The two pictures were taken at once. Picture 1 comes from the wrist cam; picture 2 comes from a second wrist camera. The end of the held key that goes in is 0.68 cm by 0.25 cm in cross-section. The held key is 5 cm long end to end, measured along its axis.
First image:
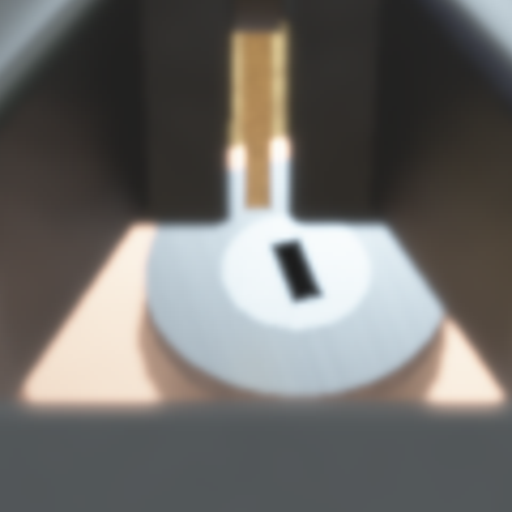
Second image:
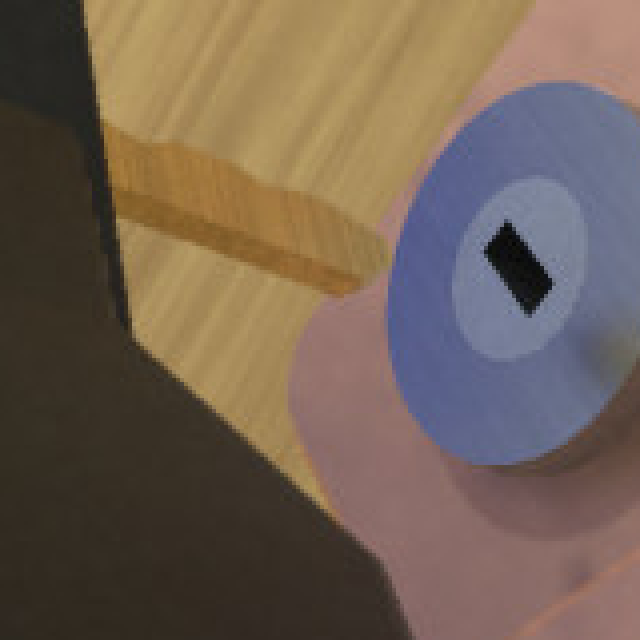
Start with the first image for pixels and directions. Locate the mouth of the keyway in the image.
[296, 270]
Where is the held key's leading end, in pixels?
[257, 203]
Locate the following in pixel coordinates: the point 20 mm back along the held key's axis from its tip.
[257, 30]
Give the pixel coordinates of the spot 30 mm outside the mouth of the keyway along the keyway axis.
[301, 18]
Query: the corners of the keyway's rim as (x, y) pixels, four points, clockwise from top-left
[267, 243], [300, 235], [325, 298], [291, 305]
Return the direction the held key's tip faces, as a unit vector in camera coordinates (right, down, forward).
[0.00, 0.78, 0.63]
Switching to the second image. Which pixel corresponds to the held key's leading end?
[378, 262]
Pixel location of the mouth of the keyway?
[518, 267]
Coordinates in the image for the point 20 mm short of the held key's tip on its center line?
[132, 167]
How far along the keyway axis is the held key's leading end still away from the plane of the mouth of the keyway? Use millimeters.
9.4 mm
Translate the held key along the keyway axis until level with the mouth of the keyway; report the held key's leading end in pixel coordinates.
[487, 303]
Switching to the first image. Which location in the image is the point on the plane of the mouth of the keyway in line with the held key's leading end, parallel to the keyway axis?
[256, 276]
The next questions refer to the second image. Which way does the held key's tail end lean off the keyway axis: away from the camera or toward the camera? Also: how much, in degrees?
0 deg
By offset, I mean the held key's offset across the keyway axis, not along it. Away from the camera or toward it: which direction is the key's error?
Away from the camera.
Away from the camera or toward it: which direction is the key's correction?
Toward the camera.
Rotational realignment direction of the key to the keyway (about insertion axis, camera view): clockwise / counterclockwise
counterclockwise
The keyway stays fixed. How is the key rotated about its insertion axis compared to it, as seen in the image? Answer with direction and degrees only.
clockwise 16 degrees
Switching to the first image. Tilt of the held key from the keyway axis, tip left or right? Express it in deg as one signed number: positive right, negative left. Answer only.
0
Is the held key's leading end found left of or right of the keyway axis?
left
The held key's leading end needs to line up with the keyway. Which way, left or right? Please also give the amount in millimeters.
right, 3.4 mm
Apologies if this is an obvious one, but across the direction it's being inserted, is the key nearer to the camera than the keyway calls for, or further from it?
nearer
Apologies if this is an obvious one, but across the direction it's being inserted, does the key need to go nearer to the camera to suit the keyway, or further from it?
further
